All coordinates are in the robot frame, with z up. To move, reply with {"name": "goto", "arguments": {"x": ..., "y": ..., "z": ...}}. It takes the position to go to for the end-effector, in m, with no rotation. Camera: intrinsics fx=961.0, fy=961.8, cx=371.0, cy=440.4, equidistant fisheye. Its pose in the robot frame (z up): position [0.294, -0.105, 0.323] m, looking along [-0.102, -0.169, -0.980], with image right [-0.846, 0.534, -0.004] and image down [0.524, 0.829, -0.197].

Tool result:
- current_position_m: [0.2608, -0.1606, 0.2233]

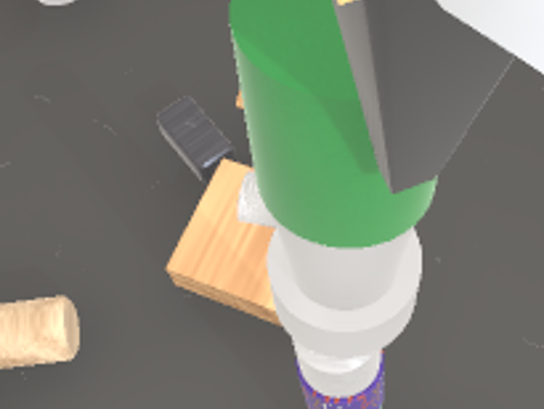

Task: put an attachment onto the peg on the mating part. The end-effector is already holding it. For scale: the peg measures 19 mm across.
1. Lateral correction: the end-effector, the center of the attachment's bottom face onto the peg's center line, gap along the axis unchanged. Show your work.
Now at [0.2608, -0.1606, 0.2233]
Move by [0.0021, -0.0013, 0.0000]
x: 0.2608 + 0.0021 = 0.2629
y: -0.1606 - 0.0013 = -0.1619
z: 0.2233 + 0.0000 = 0.2233
Final answer: {"name": "goto", "arguments": {"x": 0.2629, "y": -0.1619, "z": 0.2233}}
